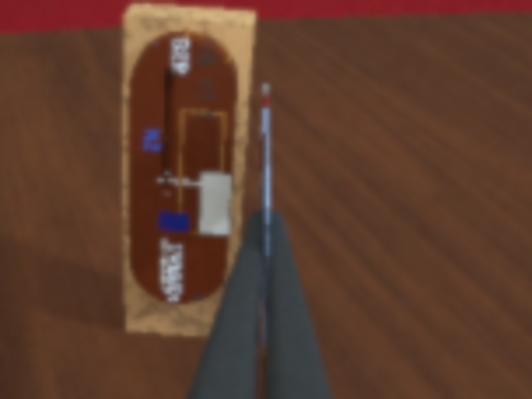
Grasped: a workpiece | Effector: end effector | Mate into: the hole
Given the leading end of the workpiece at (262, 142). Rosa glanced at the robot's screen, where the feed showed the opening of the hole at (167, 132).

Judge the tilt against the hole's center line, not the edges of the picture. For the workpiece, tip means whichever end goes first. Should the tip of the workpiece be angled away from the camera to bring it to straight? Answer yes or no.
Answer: yes

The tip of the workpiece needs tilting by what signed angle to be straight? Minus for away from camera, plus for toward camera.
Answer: -7.5°

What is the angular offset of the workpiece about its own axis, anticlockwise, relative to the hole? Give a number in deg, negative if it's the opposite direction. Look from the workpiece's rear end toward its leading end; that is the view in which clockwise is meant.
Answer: 2.0

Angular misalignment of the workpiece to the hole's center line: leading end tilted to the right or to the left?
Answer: left

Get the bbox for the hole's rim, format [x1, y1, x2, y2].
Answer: [162, 68, 173, 192]

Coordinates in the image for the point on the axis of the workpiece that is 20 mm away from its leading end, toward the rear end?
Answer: (263, 198)

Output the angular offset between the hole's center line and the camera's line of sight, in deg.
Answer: 25.0°

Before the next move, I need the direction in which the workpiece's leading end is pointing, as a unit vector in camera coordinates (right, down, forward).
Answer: [-0.06, -0.51, 0.86]

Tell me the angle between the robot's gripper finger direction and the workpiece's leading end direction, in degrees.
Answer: 8.2°

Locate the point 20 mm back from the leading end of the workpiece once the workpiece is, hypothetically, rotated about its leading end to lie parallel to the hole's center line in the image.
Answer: (260, 186)

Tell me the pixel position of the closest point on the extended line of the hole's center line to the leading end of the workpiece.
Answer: (165, 137)

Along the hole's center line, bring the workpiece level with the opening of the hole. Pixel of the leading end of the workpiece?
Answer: (263, 137)
